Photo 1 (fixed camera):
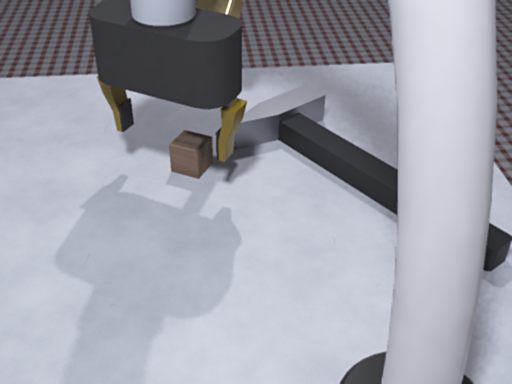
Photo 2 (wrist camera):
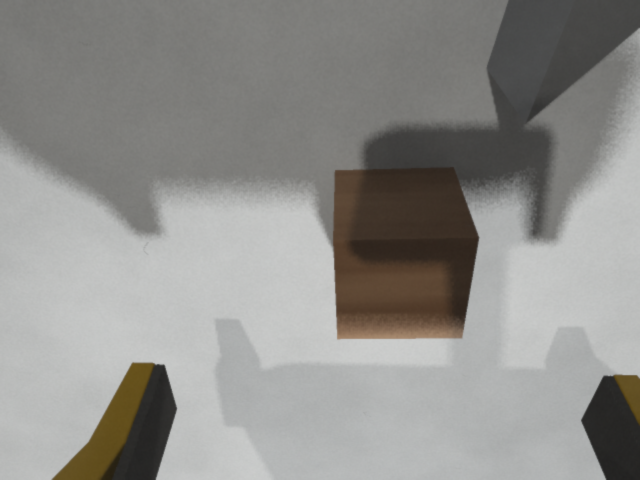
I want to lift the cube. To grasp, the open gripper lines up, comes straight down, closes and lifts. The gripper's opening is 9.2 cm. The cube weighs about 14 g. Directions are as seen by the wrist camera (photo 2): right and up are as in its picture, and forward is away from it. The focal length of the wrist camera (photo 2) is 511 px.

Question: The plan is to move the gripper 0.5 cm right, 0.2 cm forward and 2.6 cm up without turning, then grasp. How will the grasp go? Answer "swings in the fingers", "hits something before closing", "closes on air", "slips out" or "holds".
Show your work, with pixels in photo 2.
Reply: Open fingertips: [198, 270] and [609, 278]
Their height above the table: 2.1 cm
Way in: clear.
The fingers overlap it by 0.7 cm from their tips.
Width at the pads: 2.8 cm
Once gripped, the pads press on it head-on.
Weight: about 14 g
Center of mass: [396, 251], 0.1 cm horizontally from the middle of where it's gripped
The pads can hold that.
Answer: holds
